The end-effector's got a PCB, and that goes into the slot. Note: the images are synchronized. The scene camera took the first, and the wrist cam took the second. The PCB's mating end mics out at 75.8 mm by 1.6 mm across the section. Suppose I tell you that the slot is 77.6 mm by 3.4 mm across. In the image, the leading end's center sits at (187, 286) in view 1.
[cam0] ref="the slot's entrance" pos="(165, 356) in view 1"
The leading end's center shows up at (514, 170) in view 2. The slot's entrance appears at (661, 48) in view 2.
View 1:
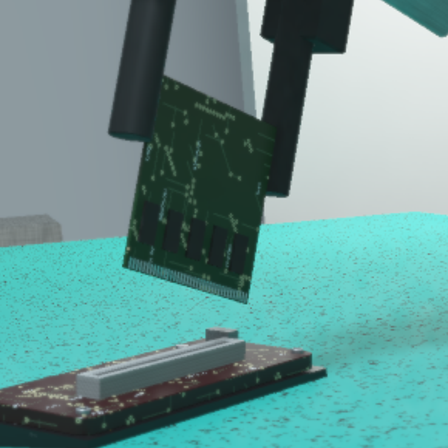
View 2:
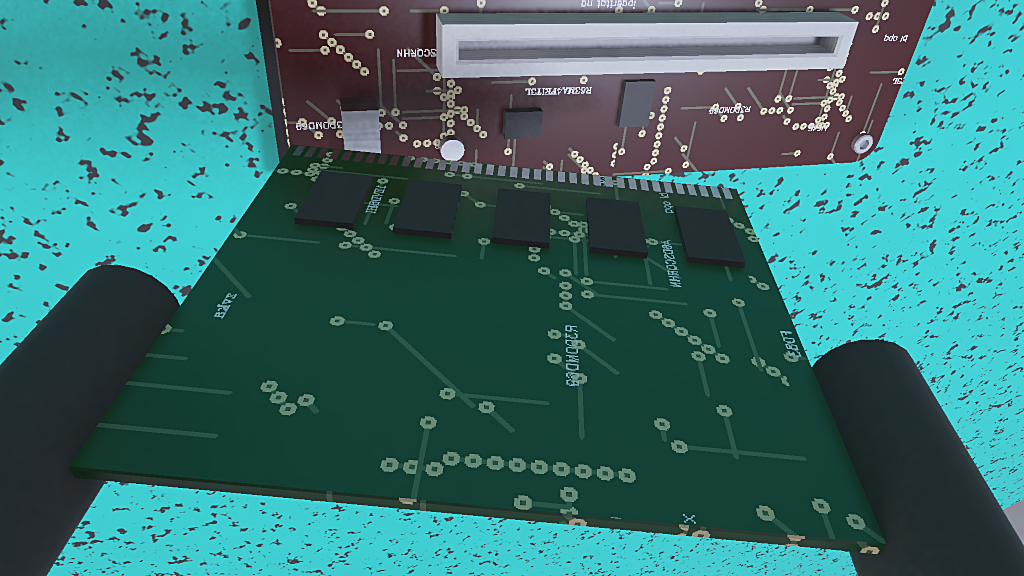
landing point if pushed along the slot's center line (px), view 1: (186, 337)

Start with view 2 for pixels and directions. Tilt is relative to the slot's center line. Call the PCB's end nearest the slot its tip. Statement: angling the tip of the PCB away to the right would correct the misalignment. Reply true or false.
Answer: false

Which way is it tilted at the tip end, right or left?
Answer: right
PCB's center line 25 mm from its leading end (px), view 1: (199, 218)

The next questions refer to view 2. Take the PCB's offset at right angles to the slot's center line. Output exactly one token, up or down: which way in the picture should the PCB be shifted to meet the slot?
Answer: up

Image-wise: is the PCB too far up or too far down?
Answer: Too far down

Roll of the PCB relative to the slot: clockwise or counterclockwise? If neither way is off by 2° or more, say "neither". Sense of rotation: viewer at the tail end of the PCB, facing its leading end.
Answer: neither

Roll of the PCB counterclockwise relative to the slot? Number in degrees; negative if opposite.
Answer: -1

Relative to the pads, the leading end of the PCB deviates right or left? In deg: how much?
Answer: 0°
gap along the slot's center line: 19 mm
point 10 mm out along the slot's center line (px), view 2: (683, 66)
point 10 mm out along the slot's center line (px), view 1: (166, 327)
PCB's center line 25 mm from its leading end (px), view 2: (506, 252)
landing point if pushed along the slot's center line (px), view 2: (491, 126)

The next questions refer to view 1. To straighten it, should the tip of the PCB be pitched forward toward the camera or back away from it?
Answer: The tip should be pitched back away from the camera.

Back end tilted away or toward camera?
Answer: away

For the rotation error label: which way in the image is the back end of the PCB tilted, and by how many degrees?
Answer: Right, 9°
